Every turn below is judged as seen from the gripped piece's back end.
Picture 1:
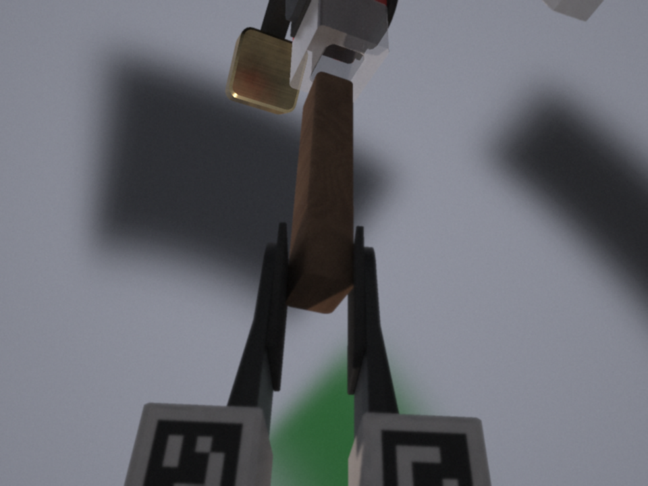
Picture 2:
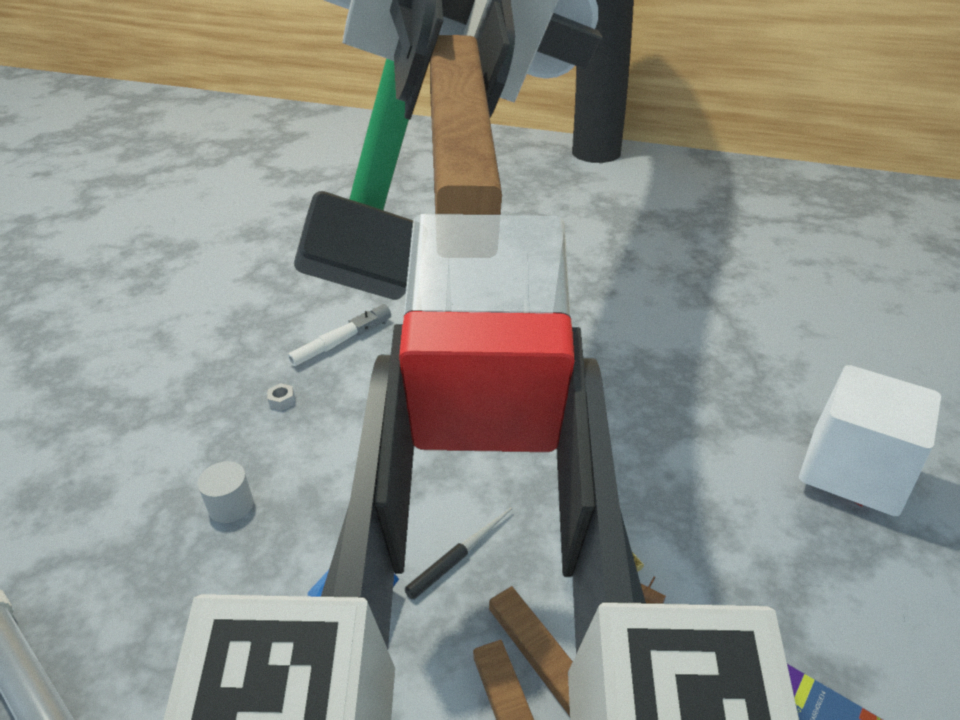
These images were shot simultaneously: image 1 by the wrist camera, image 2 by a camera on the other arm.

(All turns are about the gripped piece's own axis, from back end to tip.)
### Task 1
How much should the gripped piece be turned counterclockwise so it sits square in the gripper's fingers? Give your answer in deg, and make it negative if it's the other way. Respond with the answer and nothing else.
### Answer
18
